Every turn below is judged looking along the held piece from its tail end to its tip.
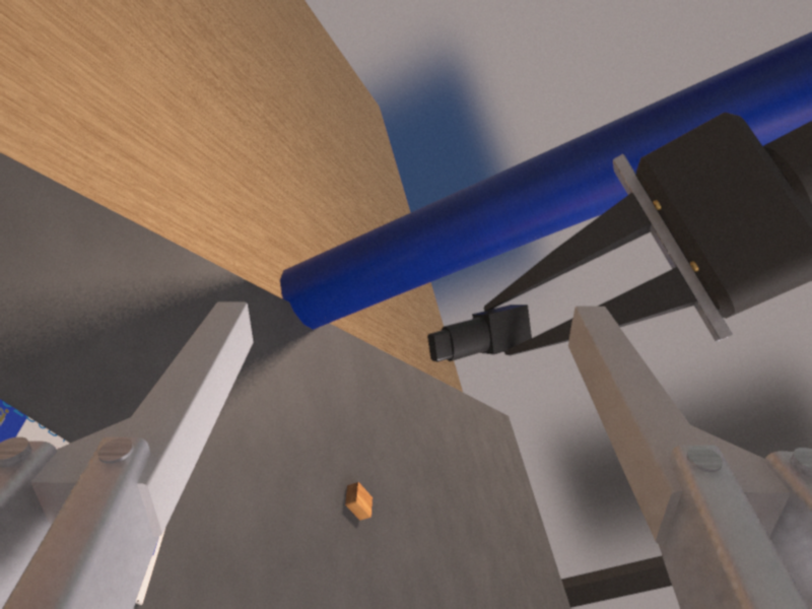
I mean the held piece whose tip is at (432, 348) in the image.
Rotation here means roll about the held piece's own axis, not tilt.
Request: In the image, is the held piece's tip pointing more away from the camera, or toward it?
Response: Toward
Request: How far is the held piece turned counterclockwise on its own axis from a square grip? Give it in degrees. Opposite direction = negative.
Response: 26.6
